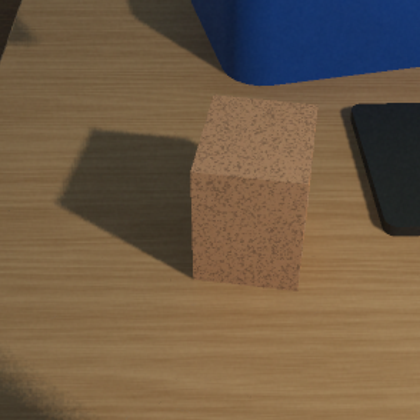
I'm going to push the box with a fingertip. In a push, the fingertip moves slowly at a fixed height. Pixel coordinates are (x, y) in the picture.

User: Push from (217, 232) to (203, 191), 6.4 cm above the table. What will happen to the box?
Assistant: It slides, and turns clockwise by about 20° (seen from above).
